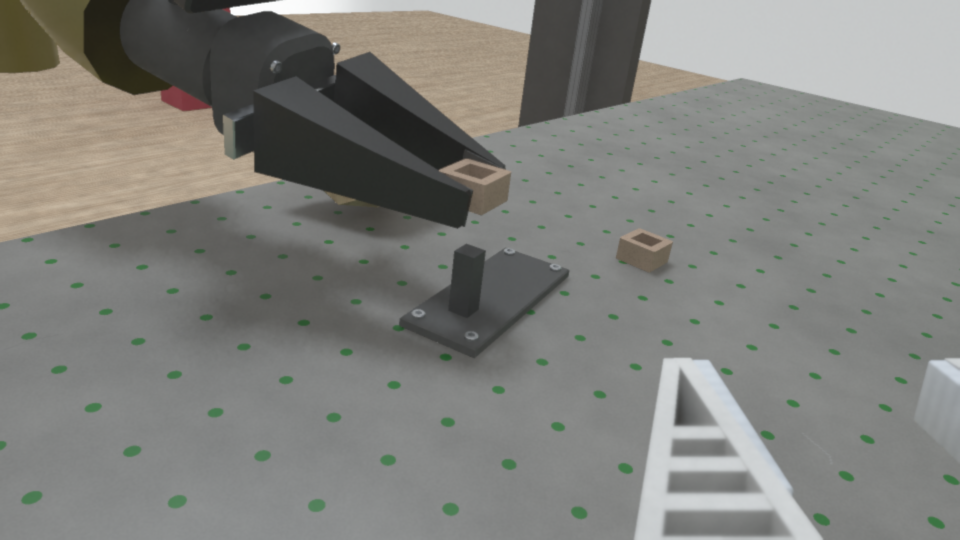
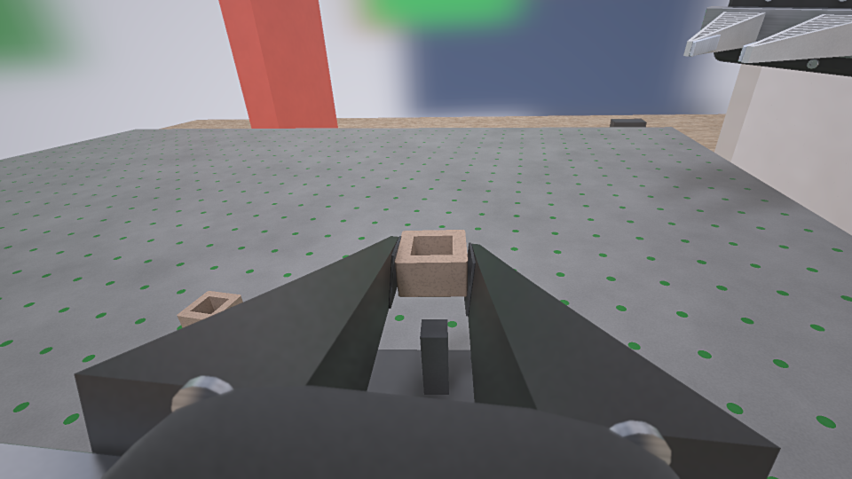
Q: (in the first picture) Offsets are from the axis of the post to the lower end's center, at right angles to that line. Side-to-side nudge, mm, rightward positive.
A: 1.2 mm
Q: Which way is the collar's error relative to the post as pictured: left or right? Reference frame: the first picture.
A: Left
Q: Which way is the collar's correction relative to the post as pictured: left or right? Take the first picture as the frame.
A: Right
